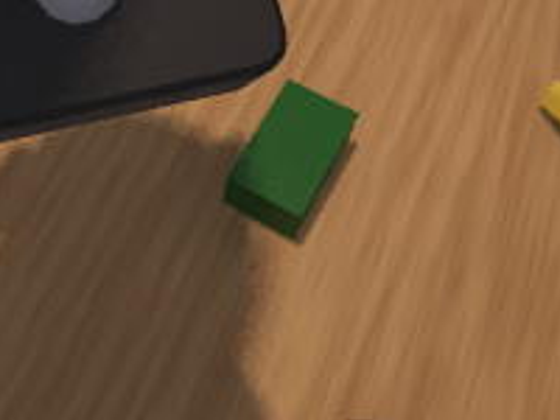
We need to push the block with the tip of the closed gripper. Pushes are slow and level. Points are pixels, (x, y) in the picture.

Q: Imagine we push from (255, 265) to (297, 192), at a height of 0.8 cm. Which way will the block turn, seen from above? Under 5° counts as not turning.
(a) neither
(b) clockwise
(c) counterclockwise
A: c
